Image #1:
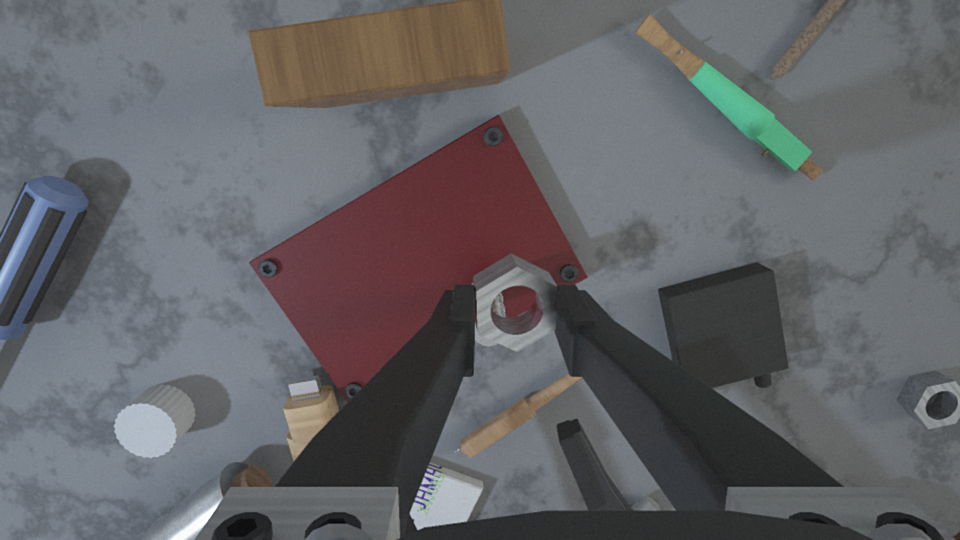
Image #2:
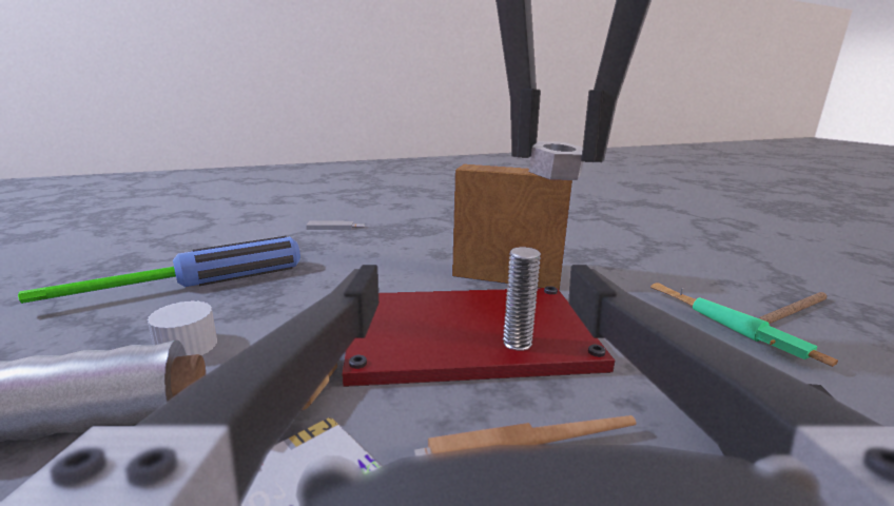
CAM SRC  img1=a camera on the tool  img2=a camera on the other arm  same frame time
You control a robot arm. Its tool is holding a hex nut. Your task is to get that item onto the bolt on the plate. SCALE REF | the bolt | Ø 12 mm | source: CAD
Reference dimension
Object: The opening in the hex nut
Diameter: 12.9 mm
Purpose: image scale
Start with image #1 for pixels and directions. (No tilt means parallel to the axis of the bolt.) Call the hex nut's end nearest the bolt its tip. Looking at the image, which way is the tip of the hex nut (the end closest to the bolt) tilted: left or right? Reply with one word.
left

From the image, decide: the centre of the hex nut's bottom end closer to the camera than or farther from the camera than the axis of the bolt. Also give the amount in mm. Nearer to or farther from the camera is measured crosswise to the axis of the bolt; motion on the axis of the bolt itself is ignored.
Closer, 19.6 mm

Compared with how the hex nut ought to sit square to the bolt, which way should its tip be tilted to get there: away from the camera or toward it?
Away from the camera

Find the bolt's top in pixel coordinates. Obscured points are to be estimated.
(488, 329)

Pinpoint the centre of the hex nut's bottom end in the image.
(511, 294)

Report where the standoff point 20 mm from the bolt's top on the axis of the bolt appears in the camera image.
(490, 356)

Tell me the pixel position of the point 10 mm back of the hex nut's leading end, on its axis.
(517, 310)

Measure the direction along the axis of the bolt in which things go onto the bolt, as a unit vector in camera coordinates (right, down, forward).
[-0.02, -0.26, 0.96]

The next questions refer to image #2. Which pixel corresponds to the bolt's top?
(525, 252)

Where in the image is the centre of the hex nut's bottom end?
(555, 172)

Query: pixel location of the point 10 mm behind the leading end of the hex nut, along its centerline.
(559, 148)

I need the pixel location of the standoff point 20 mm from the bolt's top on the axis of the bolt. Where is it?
(529, 201)

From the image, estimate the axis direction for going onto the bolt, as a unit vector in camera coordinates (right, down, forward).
[-0.02, 0.94, 0.35]

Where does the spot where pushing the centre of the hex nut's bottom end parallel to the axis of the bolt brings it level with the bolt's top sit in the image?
(548, 238)

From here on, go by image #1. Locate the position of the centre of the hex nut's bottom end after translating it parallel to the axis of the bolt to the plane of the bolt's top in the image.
(504, 266)

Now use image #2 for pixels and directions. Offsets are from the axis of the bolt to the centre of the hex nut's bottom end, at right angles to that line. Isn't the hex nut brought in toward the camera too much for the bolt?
No

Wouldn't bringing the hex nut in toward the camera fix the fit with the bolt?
Yes
